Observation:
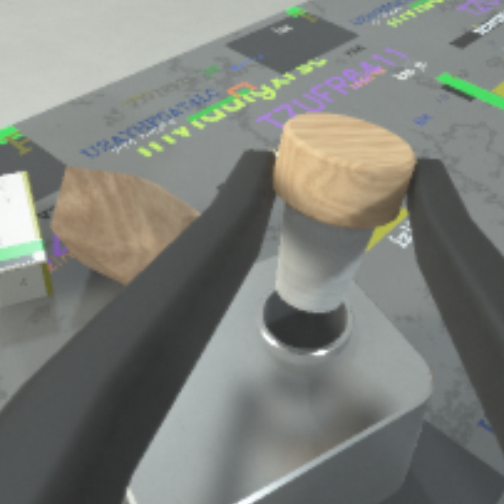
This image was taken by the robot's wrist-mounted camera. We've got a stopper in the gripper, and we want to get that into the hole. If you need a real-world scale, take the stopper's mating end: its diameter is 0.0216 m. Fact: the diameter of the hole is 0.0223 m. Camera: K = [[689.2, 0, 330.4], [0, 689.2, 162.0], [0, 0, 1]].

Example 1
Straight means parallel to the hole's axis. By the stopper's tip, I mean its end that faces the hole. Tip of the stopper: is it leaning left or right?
Left.

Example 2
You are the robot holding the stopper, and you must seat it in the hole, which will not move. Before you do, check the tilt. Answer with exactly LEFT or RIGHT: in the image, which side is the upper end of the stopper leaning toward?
RIGHT

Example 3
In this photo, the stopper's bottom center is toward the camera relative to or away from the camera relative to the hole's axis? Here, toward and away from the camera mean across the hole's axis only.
Toward

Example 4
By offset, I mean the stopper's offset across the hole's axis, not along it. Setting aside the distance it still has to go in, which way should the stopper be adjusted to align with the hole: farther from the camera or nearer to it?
Farther

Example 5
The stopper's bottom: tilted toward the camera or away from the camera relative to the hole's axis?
Toward

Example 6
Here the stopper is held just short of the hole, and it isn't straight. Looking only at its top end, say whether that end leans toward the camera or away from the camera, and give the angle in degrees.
Away from the camera, 14°

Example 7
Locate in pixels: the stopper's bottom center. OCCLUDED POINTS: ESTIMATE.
[309, 291]

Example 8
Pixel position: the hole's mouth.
[305, 314]

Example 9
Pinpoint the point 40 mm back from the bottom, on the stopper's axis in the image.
[350, 143]

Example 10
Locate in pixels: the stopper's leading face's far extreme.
[310, 273]

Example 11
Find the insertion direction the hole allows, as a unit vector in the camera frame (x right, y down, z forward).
[-0.10, 0.80, 0.60]

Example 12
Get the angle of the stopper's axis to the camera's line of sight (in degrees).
57°

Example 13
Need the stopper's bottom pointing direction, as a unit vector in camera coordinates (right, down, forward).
[-0.24, 0.90, 0.38]

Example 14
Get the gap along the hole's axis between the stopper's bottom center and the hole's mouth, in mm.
12.6 mm

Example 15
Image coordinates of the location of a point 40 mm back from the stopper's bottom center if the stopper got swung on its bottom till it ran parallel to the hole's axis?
[325, 161]

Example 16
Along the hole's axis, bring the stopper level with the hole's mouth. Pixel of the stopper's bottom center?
[305, 325]

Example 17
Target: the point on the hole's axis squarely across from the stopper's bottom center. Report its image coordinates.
[309, 280]

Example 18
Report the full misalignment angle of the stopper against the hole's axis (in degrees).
16°
